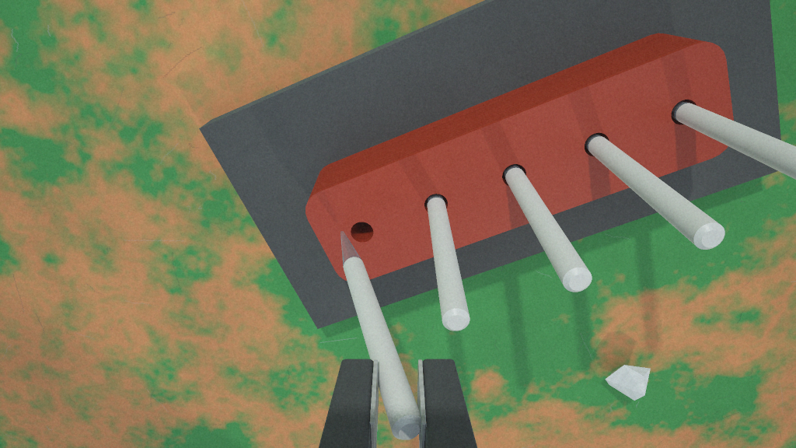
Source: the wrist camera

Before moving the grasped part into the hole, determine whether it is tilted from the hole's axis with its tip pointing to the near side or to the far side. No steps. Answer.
far side

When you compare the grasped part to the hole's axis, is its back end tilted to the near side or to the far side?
near side

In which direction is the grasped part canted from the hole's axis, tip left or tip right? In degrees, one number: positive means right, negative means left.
-13

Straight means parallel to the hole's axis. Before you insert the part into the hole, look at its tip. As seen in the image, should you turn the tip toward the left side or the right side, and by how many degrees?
The right side, 13 degrees
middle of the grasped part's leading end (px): [342, 232]
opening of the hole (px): [362, 232]
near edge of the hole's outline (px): [364, 222]
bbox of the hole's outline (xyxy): [350, 221, 373, 242]
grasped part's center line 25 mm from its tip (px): [354, 269]
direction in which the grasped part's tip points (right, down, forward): [-0.24, -0.41, 0.88]
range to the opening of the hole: 16.7 cm
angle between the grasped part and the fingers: 14 degrees
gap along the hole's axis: 2.4 mm
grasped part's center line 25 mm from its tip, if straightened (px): [333, 272]
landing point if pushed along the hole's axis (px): [342, 229]
